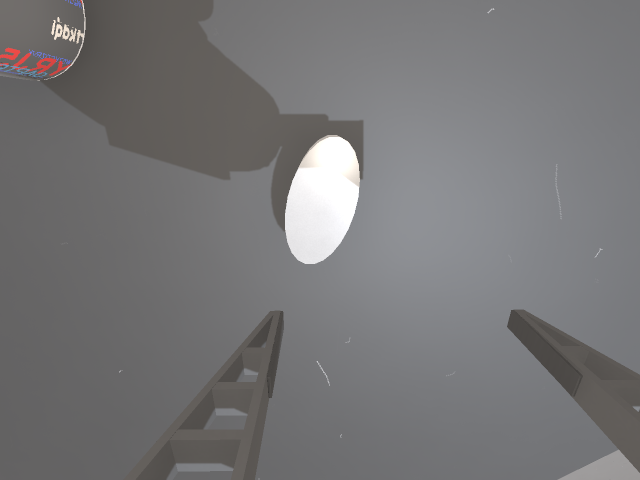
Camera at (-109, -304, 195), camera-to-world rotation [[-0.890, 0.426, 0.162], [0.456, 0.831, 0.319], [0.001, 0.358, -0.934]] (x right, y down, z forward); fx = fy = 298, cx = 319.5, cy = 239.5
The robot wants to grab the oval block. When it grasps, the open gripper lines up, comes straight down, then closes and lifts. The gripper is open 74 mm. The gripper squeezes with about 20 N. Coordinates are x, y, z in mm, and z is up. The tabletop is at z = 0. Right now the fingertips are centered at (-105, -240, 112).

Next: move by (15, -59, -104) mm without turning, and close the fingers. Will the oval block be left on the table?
Yes

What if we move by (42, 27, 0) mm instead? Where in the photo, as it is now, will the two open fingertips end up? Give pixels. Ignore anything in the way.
(222, 414) and (416, 413)

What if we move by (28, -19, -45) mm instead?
(221, 252) and (380, 251)

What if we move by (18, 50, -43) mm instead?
(310, 353) and (450, 352)

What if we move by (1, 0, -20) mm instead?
(286, 289) and (475, 288)
